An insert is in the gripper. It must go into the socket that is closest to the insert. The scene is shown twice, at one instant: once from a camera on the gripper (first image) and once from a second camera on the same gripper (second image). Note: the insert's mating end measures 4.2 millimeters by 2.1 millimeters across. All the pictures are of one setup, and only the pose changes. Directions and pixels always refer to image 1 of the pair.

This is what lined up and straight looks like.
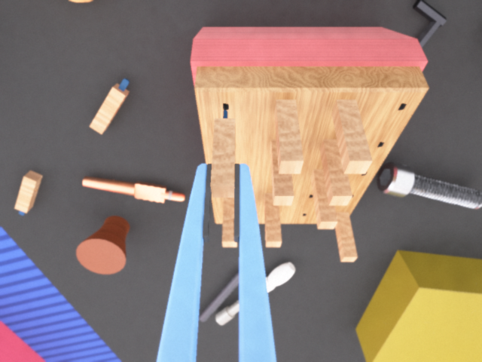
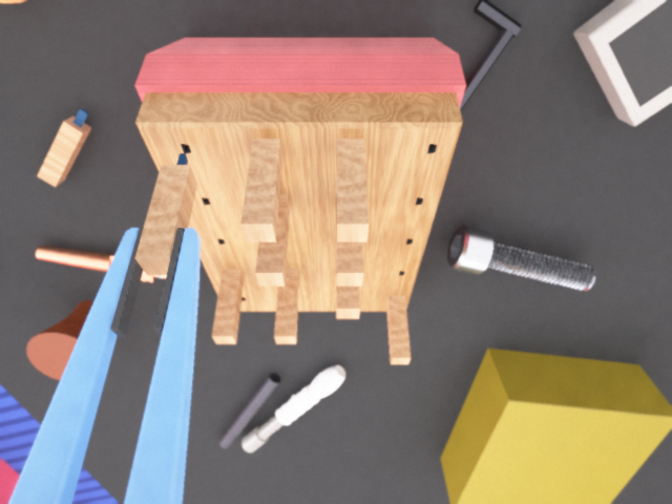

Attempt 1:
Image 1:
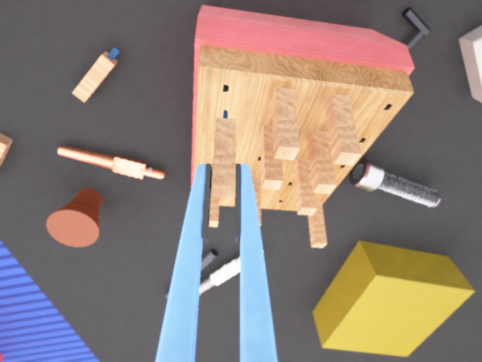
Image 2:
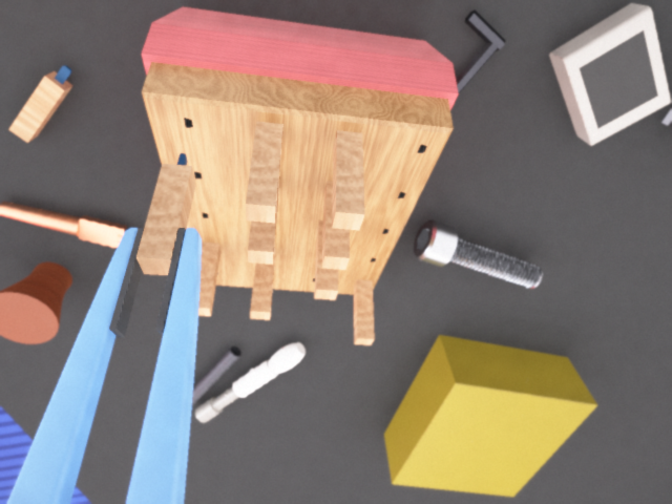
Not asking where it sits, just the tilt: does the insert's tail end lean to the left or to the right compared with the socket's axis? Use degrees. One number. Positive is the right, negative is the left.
0

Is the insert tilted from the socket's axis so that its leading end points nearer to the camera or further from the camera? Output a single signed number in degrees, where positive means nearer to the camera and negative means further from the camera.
-2

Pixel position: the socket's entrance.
x=225, y=88

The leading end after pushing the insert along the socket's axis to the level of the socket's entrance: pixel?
x=226, y=91
